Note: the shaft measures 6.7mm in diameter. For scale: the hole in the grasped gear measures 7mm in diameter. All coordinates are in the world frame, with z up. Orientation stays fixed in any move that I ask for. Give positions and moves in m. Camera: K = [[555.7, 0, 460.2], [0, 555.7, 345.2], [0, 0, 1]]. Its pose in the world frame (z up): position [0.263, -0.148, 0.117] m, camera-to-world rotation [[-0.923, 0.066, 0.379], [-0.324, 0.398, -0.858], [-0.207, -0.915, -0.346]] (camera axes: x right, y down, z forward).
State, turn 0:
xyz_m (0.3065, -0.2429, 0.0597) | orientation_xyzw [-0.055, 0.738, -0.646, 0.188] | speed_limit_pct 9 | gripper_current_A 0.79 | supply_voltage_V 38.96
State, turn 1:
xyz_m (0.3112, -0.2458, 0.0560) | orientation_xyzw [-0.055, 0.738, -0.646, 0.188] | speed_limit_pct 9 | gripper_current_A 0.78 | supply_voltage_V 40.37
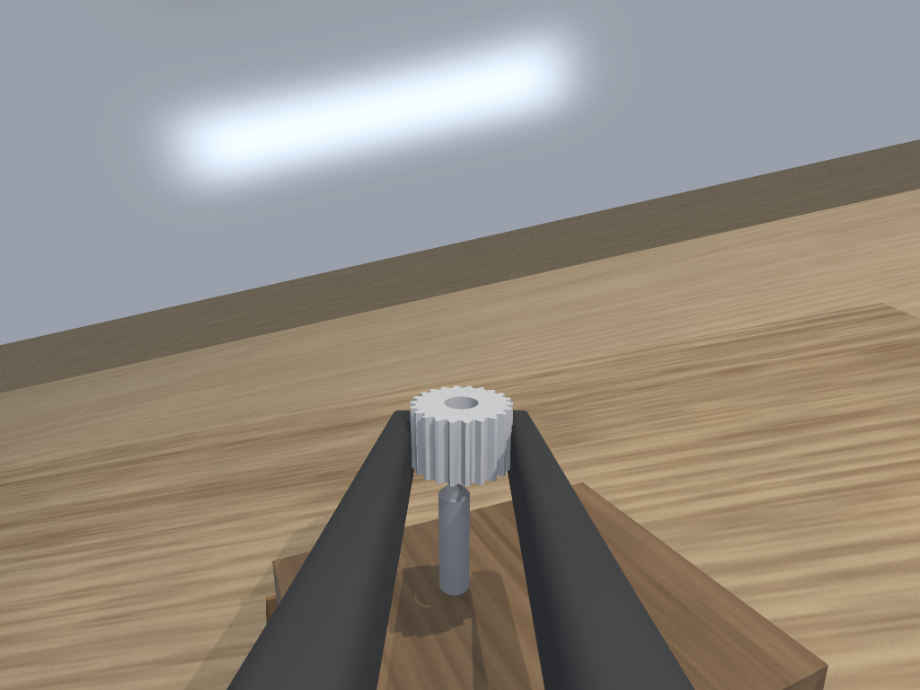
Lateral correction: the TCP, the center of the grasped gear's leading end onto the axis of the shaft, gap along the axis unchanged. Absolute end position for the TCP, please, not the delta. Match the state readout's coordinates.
(0.3126, -0.2453, 0.0563)
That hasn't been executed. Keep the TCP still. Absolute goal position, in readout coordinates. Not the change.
(0.3112, -0.2458, 0.0560)
